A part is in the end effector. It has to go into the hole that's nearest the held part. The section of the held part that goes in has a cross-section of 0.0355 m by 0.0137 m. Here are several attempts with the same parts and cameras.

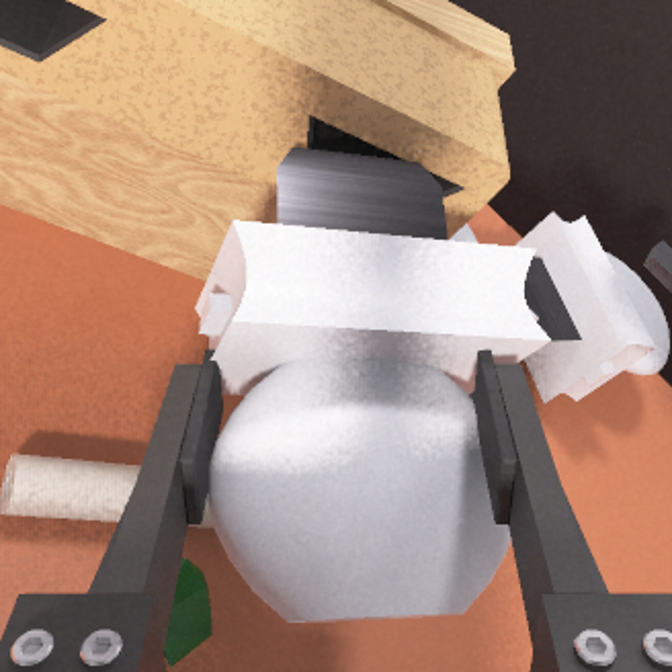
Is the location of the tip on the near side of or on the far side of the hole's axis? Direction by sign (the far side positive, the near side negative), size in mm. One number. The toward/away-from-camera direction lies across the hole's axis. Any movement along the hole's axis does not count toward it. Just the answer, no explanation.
-7.1
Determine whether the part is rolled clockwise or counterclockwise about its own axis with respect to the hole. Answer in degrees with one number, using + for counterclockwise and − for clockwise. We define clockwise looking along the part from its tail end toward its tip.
+13
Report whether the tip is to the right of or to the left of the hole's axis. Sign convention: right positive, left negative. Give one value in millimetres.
-4.5

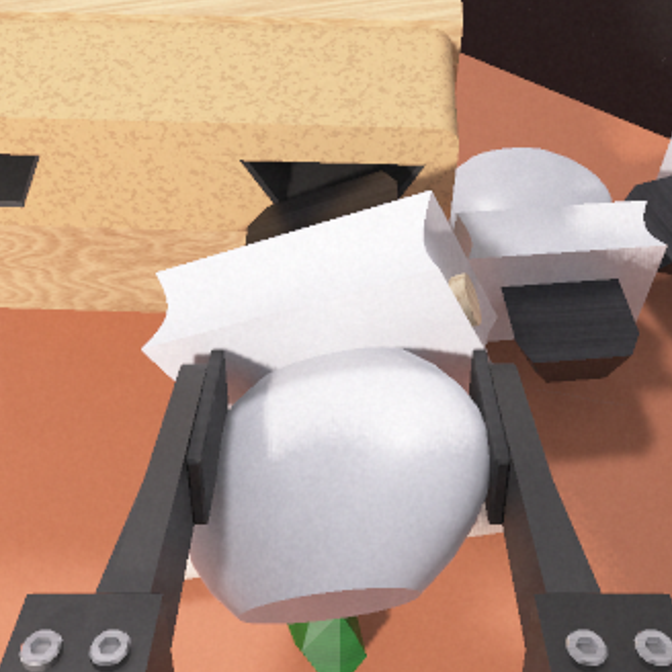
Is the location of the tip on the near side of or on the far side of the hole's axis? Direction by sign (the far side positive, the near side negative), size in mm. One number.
+2.9
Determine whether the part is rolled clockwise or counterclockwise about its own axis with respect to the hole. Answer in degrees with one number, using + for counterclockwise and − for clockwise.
+24
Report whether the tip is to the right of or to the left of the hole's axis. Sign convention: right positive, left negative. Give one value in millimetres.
+0.3

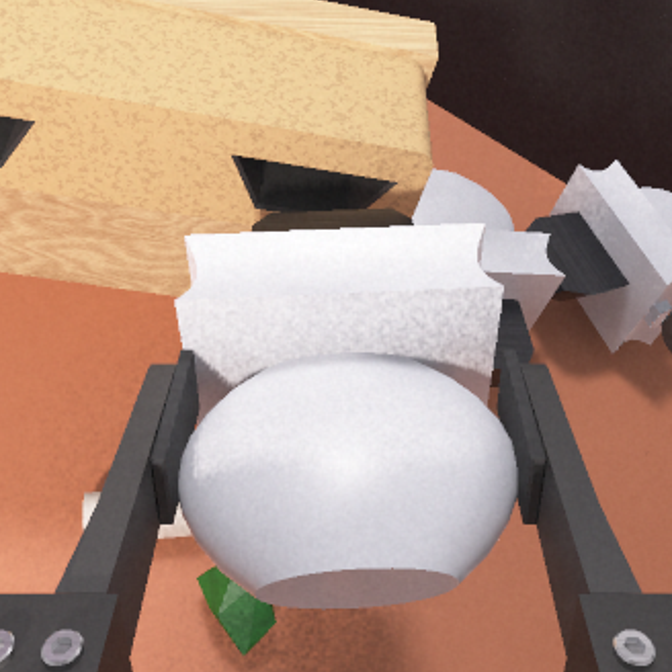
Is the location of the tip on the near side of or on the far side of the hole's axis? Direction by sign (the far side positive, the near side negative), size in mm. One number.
-2.1
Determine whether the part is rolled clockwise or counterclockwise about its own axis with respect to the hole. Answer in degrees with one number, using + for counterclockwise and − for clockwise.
+13
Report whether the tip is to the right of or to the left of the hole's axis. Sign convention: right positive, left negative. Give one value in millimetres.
+5.7

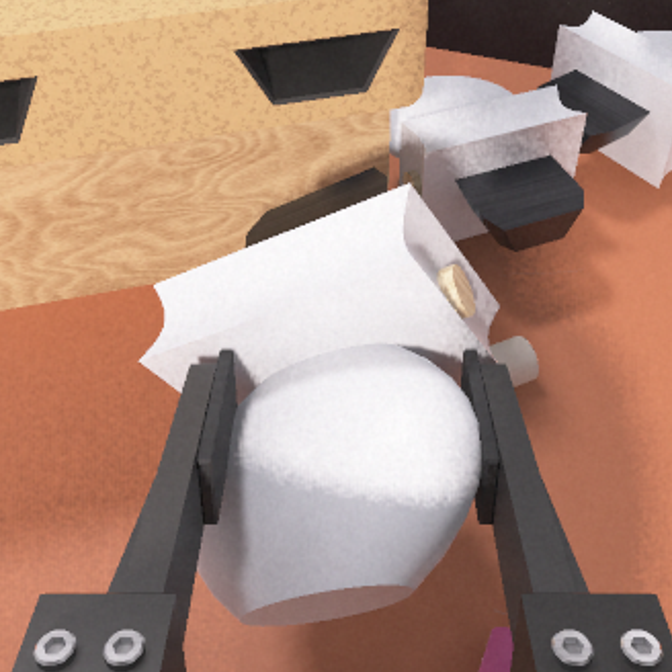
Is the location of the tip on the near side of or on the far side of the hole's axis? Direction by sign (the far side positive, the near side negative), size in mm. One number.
+13.2
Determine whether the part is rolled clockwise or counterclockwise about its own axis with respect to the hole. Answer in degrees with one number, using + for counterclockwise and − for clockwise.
+30
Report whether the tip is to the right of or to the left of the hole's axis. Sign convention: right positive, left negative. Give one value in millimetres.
-8.7

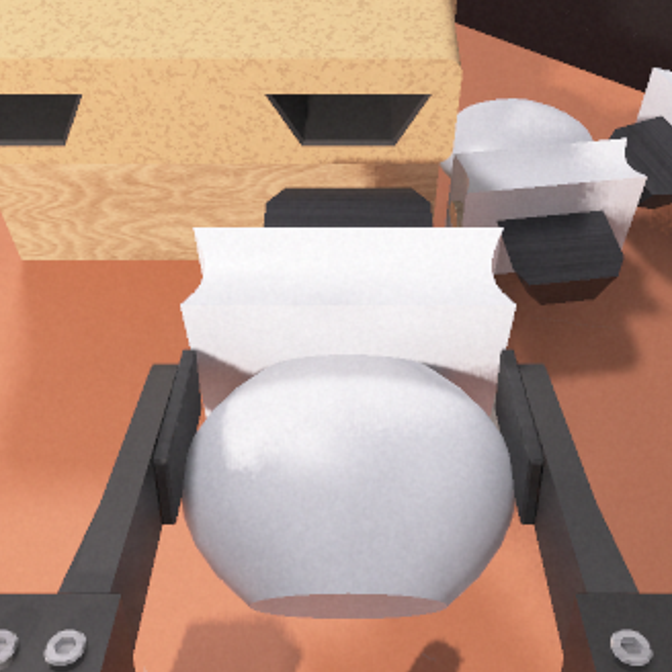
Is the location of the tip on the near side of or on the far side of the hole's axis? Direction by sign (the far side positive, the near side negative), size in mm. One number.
0.0
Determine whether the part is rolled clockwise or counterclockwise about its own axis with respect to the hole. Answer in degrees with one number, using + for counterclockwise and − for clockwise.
0
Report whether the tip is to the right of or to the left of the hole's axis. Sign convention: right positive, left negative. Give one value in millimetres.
0.0

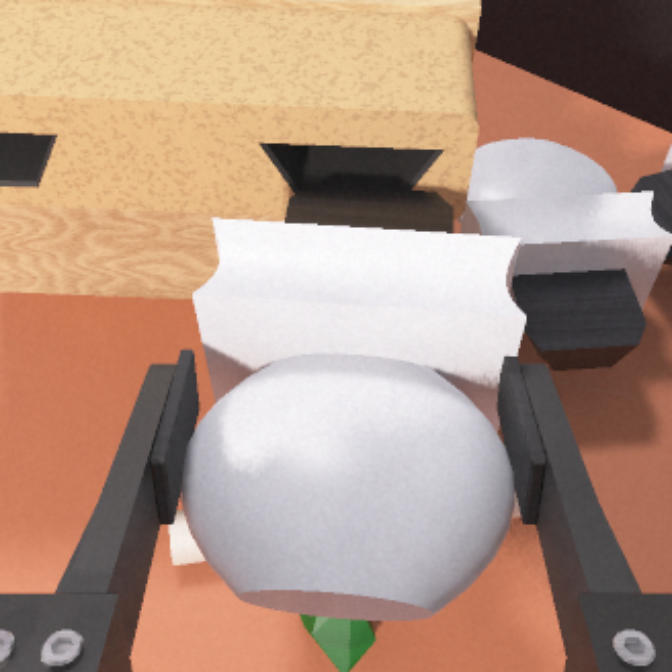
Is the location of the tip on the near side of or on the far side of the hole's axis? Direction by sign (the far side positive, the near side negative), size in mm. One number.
+5.1
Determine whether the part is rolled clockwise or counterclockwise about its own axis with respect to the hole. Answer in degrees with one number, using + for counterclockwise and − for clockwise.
+1
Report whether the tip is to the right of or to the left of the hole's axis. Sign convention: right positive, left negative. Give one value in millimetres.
+5.2

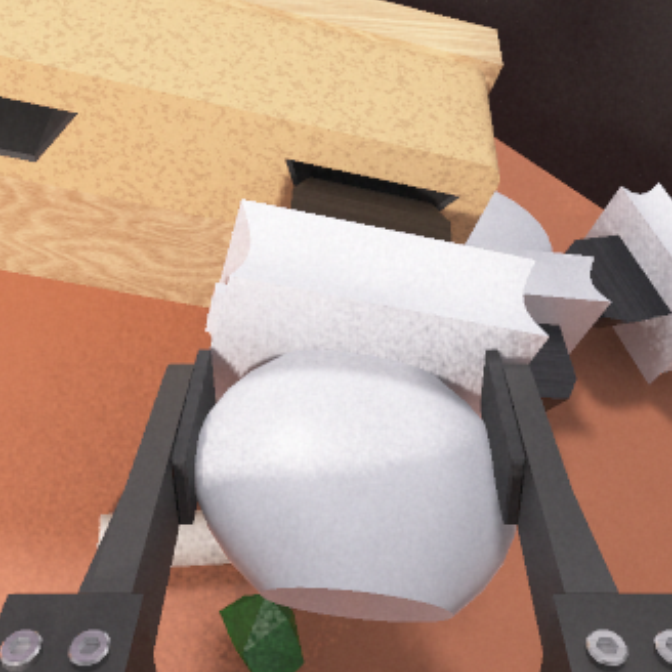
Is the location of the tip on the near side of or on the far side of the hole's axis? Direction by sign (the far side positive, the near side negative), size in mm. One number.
-0.3
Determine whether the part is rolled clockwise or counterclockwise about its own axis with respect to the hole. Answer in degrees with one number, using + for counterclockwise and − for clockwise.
0
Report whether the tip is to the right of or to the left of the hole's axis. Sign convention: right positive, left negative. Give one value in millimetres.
+0.1

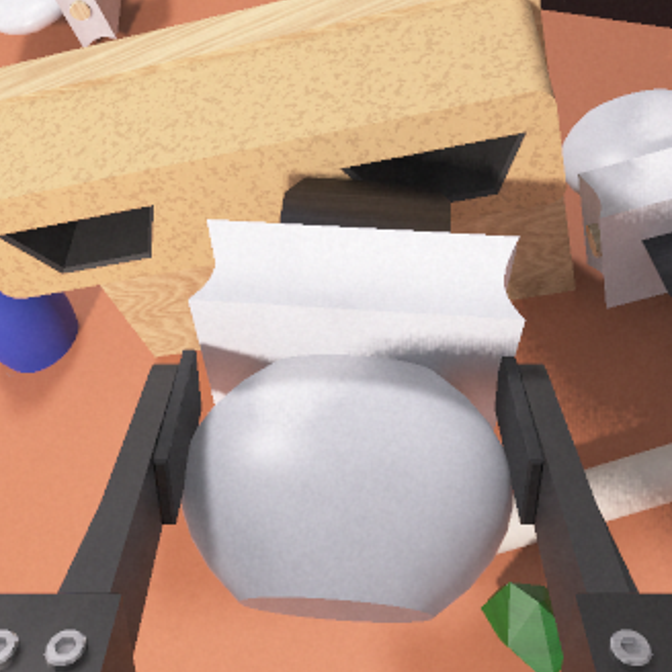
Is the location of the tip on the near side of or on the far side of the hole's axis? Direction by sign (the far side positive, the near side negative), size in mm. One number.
+3.4
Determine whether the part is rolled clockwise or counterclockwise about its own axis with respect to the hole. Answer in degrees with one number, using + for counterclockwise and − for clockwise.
-15
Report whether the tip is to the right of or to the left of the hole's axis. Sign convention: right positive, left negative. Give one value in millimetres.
-15.8
